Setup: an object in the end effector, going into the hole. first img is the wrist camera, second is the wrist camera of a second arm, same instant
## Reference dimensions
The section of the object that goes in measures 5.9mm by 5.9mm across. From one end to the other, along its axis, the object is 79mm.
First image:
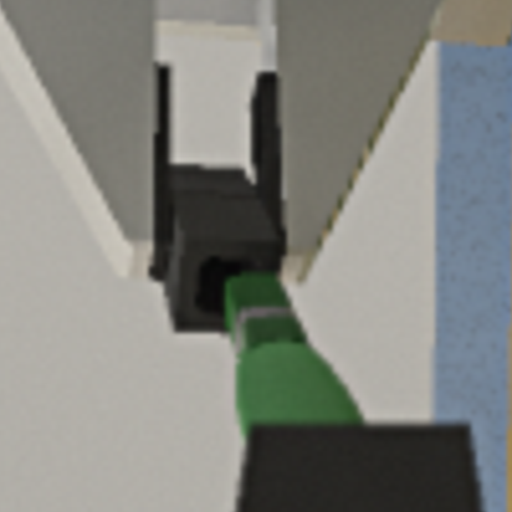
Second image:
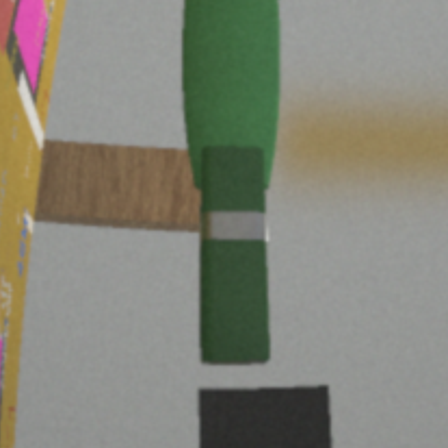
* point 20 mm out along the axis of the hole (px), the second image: (257, 173)
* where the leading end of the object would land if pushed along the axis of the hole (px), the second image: (235, 390)
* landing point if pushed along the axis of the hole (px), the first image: (249, 293)
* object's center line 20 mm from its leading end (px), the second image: (231, 151)
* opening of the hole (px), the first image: (227, 287)

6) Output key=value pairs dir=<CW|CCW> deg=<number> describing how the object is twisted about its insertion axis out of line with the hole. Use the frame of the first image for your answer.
dir=CCW deg=6

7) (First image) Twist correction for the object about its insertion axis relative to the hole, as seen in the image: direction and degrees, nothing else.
clockwise 6°
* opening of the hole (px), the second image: (263, 389)
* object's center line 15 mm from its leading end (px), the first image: (273, 352)

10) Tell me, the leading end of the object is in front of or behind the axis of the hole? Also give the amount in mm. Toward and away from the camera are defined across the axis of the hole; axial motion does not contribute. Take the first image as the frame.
2 mm behind

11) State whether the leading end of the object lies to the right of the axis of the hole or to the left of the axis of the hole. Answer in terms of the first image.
right
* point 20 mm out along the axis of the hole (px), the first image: (251, 355)
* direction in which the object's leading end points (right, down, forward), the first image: [-0.19, -0.18, 0.97]
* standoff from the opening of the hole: 2 mm
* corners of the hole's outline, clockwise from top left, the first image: (199, 256), (260, 259), (254, 317), (193, 315)
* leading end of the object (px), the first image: (252, 301)
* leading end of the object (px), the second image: (234, 362)
